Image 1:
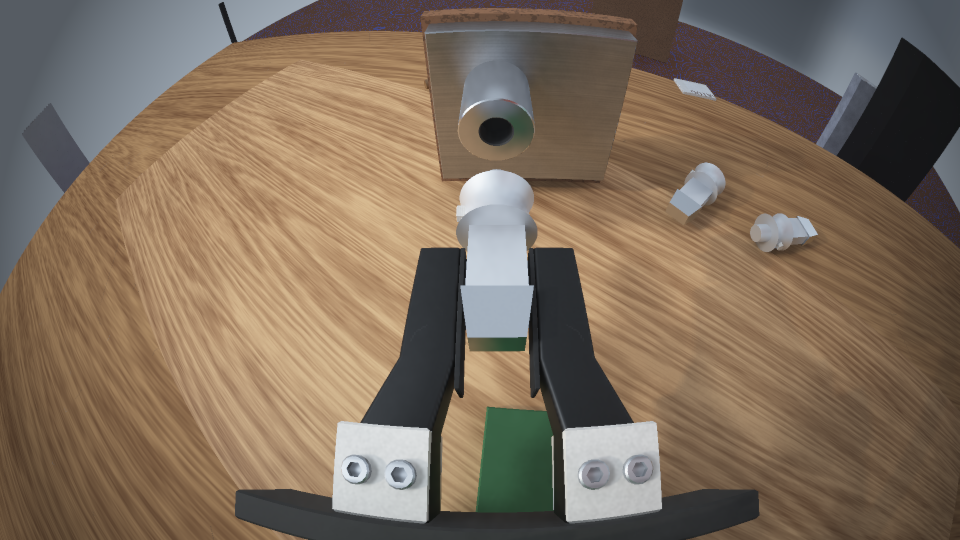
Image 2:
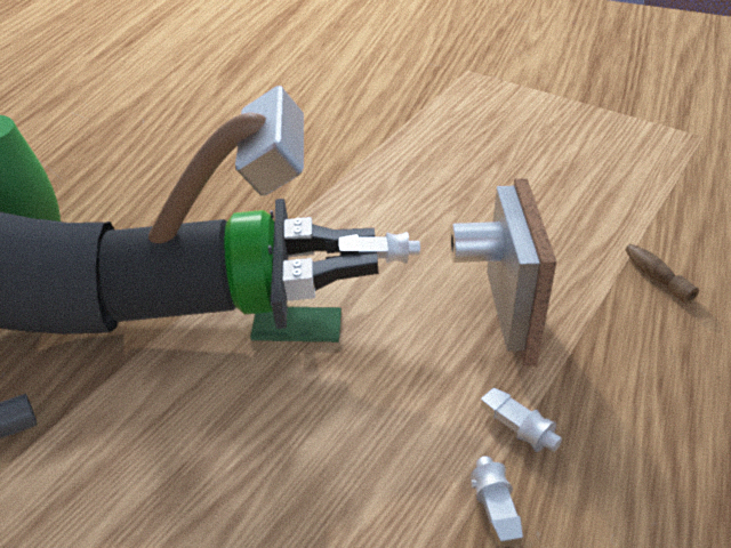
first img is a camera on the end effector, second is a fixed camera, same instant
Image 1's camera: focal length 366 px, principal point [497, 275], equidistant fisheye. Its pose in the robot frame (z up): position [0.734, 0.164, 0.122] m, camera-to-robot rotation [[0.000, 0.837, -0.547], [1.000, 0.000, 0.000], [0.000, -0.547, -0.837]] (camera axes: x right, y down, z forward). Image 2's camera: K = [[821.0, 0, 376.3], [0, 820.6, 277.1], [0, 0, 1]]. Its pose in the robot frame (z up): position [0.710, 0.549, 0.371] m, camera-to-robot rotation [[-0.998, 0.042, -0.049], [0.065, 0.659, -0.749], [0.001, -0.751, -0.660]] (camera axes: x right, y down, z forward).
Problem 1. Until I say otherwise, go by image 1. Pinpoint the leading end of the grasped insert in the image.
[496, 181]

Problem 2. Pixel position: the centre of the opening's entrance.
[496, 132]

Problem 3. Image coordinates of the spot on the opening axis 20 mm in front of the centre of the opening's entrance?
[496, 173]

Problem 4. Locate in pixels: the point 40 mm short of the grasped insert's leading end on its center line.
[497, 307]

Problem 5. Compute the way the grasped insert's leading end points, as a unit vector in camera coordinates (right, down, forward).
[0.00, -0.81, 0.59]

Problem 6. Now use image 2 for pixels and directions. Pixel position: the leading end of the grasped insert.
[419, 248]

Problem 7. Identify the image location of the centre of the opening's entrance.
[452, 243]

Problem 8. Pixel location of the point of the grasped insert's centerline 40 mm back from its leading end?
[353, 247]

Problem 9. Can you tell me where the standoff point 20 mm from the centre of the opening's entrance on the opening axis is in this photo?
[419, 244]

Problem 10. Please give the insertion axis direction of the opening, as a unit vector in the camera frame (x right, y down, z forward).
[1.00, -0.04, 0.05]

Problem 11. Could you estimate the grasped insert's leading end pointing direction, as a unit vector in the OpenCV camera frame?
[1.00, 0.00, 0.09]

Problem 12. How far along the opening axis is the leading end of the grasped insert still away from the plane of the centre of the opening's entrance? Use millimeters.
20.3 mm

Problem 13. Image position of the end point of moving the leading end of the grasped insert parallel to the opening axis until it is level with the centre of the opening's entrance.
[452, 246]

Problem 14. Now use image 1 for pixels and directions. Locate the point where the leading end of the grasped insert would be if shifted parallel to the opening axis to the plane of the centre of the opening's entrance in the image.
[496, 138]

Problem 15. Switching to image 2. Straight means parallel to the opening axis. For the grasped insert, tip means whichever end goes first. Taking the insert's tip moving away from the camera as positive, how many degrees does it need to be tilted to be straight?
-2°

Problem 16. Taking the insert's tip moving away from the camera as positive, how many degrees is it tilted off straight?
2°

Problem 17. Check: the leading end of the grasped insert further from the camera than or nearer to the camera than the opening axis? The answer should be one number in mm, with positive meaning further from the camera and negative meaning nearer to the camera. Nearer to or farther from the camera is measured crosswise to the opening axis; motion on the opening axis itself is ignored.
+1.5

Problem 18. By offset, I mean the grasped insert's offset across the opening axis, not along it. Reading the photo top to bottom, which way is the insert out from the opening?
Toward the bottom

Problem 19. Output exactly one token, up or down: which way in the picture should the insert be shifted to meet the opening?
up

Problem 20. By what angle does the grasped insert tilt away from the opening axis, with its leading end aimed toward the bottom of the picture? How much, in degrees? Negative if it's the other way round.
+2
